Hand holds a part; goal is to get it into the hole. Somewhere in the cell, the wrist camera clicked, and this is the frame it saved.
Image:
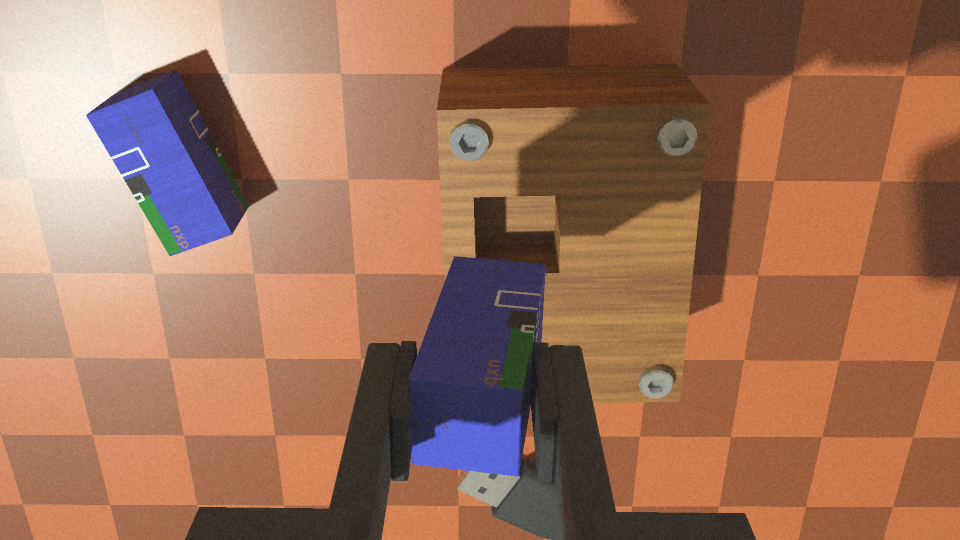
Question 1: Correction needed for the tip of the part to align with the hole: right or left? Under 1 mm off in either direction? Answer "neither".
Right

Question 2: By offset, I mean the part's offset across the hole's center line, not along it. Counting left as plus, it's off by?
3.9 mm

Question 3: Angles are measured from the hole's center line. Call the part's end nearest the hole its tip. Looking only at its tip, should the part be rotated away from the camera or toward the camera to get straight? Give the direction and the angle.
Away from the camera, 2°

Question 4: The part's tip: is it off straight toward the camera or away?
Toward, by 2°.

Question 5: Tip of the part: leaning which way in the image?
Right

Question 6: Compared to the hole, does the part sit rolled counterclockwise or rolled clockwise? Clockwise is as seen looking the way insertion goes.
Clockwise

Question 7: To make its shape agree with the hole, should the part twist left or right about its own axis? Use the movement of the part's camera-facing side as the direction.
Left

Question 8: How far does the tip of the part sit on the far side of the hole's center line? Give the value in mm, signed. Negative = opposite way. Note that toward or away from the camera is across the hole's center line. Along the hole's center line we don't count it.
-0.5

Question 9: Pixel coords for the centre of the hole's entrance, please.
x=517, y=236

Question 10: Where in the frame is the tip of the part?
x=498, y=298

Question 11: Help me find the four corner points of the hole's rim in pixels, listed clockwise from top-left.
x=473, y=197, x=560, y=195, x=559, y=273, x=475, y=274

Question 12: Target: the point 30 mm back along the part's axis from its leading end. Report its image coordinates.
x=467, y=418

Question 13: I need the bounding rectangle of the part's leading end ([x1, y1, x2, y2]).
[454, 255, 545, 339]

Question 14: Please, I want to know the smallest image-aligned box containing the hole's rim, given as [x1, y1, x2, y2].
[473, 195, 560, 274]

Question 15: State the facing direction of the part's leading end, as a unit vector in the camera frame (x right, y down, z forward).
[0.16, -0.50, 0.85]

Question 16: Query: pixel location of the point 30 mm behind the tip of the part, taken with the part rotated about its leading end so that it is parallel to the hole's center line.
x=503, y=410

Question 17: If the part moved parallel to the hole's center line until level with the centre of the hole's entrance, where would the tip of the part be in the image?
x=496, y=234
